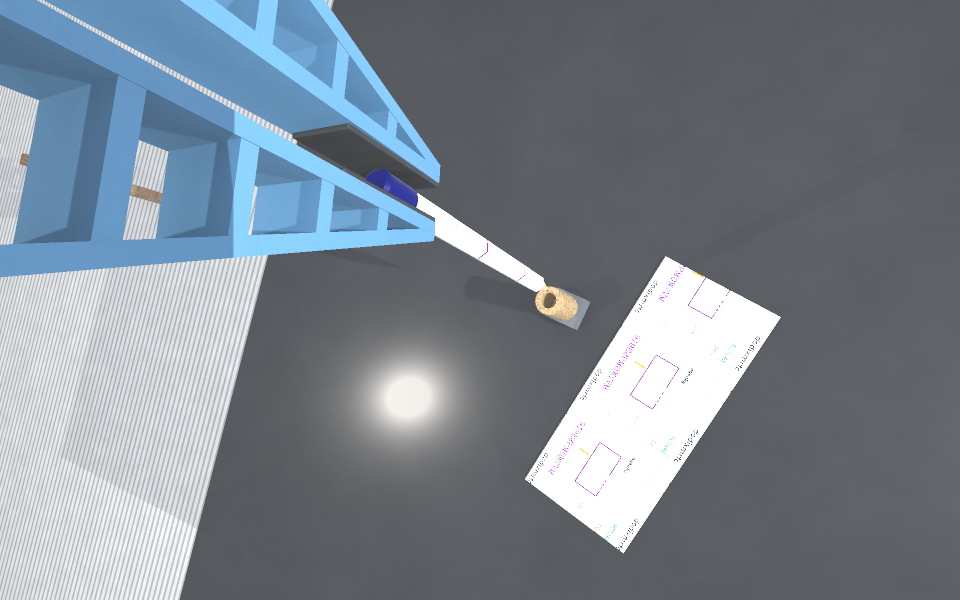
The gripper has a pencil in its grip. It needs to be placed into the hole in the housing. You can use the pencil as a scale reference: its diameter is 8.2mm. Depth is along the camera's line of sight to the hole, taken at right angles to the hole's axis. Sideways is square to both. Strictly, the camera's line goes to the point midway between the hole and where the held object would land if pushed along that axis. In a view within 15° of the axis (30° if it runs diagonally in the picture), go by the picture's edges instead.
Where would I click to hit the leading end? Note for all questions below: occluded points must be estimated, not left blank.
(547, 290)
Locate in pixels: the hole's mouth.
(548, 300)
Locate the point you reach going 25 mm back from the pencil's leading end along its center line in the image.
(531, 280)
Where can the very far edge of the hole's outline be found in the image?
(541, 297)
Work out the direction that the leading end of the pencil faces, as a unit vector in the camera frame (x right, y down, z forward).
[0.42, 0.16, 0.89]
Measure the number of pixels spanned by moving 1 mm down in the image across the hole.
1.8
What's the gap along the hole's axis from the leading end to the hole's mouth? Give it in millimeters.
38.5 mm
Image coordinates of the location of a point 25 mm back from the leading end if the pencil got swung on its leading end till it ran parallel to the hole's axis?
(529, 281)
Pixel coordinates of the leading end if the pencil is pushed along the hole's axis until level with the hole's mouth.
(569, 301)
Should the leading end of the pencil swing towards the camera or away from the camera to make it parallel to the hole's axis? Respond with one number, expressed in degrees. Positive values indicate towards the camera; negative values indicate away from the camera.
0.6
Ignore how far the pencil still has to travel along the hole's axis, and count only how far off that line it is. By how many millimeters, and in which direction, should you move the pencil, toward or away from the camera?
11.3 mm away from the camera
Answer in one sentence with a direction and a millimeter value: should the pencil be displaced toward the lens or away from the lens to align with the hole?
It should be displaced 11.3 mm away from the lens.
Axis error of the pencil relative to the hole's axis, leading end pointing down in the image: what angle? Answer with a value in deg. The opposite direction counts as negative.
1.9
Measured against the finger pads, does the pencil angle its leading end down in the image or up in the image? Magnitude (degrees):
1.5° down
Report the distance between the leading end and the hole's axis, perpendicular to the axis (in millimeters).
12.1
